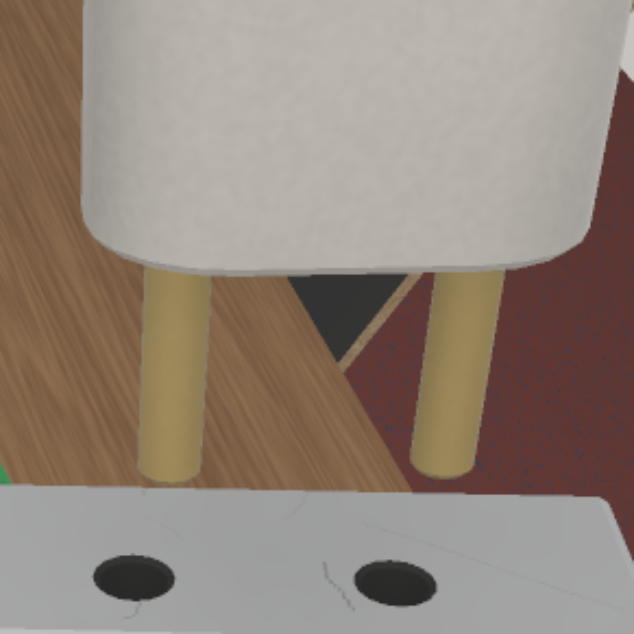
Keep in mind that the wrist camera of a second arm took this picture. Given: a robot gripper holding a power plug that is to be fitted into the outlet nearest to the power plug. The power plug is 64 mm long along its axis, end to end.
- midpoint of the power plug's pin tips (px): (305, 470)
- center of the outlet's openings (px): (264, 580)
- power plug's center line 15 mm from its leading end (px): (325, 261)
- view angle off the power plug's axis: 63 deg
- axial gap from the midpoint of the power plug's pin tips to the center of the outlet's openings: 9.1 mm
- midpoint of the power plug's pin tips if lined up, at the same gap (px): (276, 470)
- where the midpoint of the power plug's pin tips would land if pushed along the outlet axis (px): (292, 580)

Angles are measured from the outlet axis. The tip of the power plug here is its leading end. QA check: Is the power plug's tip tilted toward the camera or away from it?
The tip is tilted 3° toward the camera.

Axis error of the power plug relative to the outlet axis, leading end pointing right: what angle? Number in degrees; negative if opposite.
1

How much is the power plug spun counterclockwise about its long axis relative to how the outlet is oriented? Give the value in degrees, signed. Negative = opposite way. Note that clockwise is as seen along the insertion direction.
4

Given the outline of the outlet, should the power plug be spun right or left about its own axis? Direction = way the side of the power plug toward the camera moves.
left

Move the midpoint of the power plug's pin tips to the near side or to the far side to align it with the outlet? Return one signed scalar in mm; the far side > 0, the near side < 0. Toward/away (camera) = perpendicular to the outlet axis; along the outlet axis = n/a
-0.4

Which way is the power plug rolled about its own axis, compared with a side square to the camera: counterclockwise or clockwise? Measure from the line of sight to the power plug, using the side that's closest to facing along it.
counterclockwise
